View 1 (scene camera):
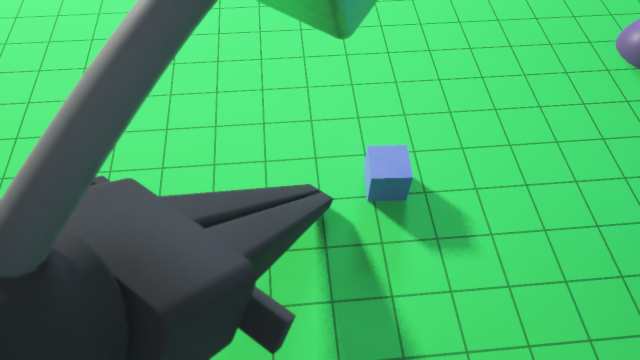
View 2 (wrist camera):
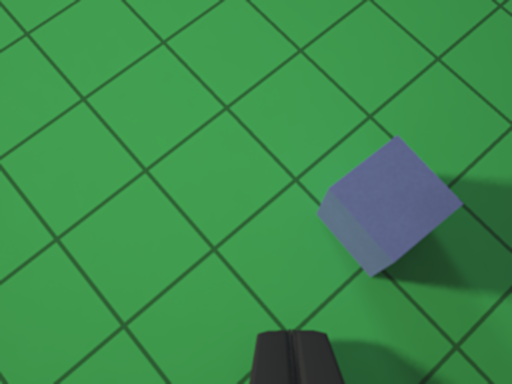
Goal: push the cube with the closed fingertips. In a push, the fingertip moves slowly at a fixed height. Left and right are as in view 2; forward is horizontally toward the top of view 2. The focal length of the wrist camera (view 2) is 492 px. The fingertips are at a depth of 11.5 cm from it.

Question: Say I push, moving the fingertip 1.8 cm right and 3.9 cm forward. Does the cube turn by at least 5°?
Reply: Yes
